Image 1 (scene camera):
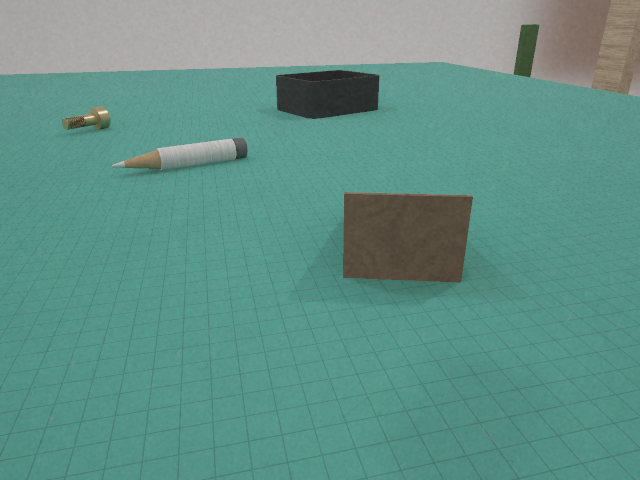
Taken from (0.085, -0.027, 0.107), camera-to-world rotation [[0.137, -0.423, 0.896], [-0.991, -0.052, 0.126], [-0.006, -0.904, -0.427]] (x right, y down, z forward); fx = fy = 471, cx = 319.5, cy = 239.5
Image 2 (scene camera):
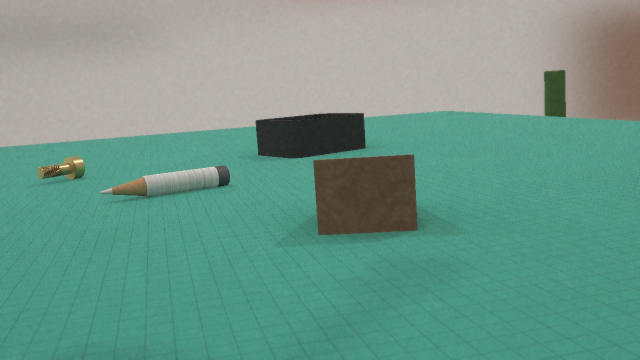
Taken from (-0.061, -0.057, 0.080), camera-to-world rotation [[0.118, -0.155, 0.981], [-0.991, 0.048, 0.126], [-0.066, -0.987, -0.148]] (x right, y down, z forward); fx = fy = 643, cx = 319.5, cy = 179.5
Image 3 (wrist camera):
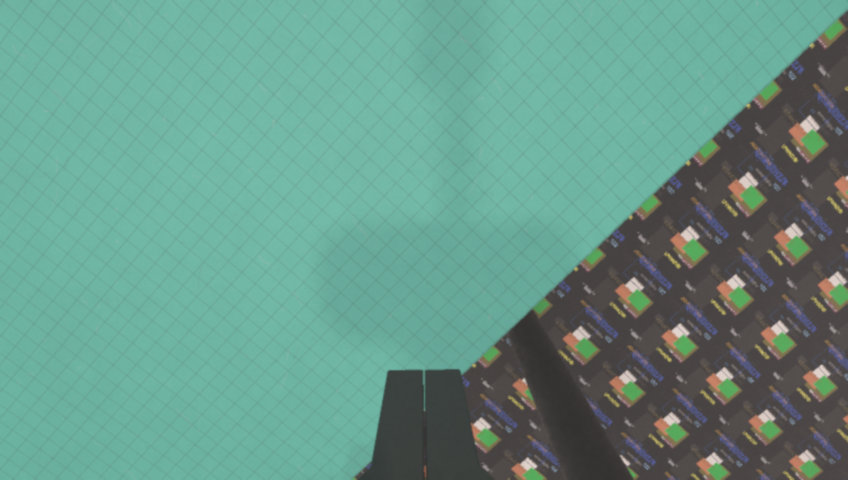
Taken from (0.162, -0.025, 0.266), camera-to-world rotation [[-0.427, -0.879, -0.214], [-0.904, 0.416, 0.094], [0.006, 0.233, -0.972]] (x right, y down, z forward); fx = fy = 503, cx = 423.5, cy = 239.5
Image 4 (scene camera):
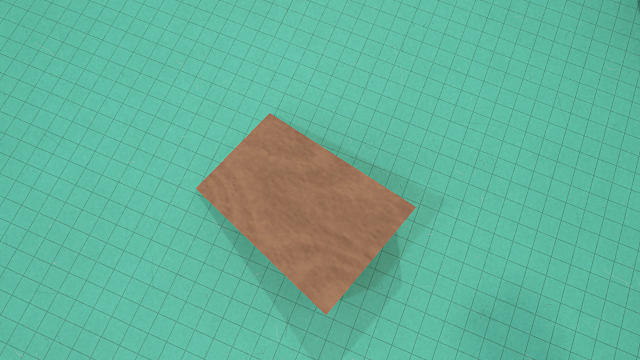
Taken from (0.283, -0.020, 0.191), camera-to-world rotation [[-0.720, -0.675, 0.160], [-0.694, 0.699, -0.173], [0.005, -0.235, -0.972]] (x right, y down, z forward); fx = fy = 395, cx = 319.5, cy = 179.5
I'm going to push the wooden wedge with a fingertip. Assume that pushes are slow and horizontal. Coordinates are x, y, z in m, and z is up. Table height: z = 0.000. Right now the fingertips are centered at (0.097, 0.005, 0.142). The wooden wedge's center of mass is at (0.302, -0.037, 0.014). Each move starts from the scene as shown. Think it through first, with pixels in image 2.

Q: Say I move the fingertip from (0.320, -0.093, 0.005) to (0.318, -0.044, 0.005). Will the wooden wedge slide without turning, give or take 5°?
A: Center of mass: (366, 197)
Path: (463, 202) to (380, 206)
Looking along the push, its line passes 0.016 m right of the center of mass.
Pushing on the right turns it counterclockwise.
Answer: No.

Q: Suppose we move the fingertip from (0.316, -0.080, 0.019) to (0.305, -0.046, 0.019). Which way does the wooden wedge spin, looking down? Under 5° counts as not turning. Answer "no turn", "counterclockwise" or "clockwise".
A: Center of mass: (366, 197)
Path: (440, 180) to (382, 186)
The line of the push goes through the center of mass.
That leaves almost no lever to turn it.
Answer: no turn
